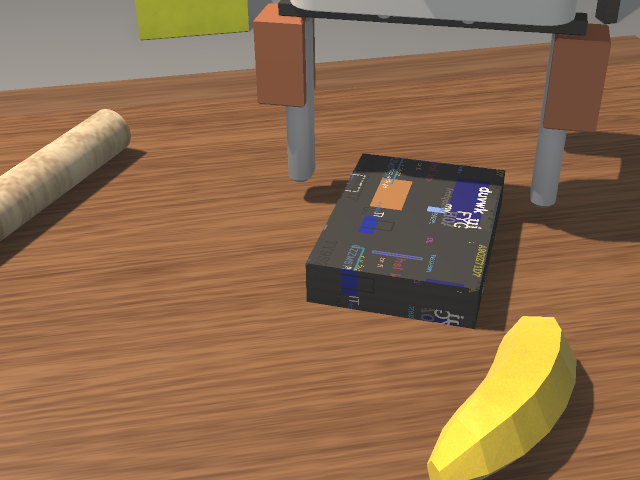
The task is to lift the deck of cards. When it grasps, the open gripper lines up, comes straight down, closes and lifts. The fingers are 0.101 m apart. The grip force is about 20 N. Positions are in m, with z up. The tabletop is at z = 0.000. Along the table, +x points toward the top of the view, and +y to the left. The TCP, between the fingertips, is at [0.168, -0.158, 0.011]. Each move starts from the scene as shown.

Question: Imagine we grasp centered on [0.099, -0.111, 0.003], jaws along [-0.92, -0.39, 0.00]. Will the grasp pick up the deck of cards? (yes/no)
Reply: no

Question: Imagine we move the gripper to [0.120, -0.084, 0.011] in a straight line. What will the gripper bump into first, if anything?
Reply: The deck of cards

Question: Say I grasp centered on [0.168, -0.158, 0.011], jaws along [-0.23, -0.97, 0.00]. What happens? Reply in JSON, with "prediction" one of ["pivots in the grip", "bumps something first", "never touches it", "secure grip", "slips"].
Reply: {"prediction": "secure grip"}

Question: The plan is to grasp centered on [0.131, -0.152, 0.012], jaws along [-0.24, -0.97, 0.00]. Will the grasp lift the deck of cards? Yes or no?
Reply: Yes

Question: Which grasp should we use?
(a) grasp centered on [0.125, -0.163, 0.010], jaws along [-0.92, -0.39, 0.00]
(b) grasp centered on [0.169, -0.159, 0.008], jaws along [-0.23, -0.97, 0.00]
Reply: (b)

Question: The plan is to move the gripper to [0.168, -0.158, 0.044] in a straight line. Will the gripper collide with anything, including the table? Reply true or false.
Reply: false

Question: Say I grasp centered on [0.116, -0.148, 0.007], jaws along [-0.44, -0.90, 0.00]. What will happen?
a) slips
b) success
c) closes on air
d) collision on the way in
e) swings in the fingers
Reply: b

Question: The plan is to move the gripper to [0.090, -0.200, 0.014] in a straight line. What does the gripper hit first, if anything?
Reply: The deck of cards

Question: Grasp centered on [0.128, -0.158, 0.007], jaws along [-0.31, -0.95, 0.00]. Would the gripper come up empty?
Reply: No.
